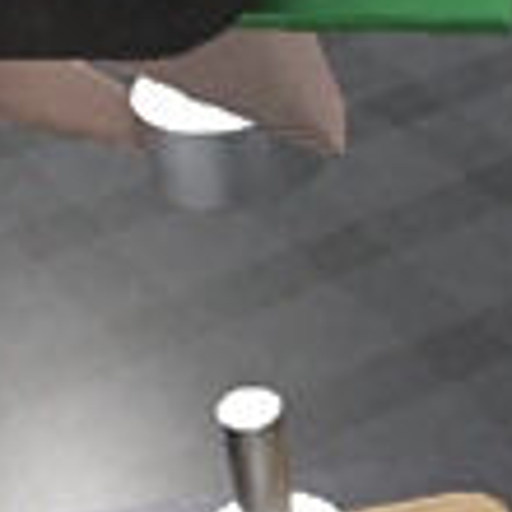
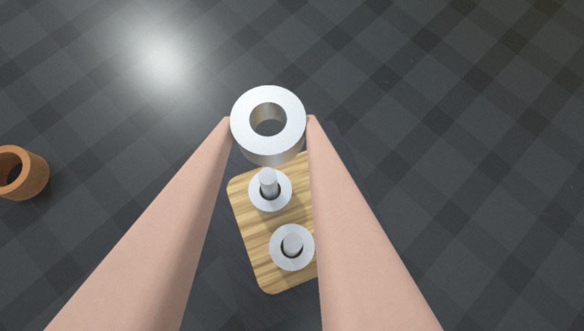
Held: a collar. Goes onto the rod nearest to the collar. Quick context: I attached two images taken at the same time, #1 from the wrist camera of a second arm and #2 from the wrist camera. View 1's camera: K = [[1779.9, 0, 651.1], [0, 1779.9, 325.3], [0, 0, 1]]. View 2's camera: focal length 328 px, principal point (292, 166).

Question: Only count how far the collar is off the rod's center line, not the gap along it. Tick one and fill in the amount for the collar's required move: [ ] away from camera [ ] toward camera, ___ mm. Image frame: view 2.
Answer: Toward camera, 4 mm

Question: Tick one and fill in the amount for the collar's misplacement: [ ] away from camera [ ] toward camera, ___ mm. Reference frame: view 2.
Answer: Away from camera, 4 mm
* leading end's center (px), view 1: (240, 164)
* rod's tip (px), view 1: (249, 408)
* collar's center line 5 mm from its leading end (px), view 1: (235, 138)
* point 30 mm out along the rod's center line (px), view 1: (226, 272)
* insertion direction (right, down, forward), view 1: [0.00, 0.80, 0.60]
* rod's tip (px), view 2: (267, 175)
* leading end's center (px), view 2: (270, 134)
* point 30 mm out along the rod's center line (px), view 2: (264, 158)
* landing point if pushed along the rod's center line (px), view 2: (274, 168)
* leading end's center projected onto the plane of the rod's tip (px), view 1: (276, 395)

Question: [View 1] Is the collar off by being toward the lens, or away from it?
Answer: Away from the lens, 3 mm.

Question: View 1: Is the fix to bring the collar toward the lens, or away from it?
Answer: Toward the lens, 3 mm.

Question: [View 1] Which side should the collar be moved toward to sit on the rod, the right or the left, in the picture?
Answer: left

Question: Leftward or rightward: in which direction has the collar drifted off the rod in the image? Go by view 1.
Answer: Rightward
